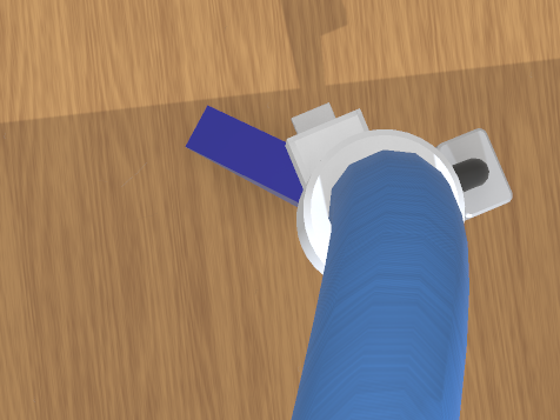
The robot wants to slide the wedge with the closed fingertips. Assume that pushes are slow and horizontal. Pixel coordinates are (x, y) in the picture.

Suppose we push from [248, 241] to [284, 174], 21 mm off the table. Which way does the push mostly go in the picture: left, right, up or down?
up

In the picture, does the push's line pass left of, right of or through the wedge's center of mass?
Right of it

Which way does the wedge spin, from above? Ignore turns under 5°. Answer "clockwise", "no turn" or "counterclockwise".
counterclockwise
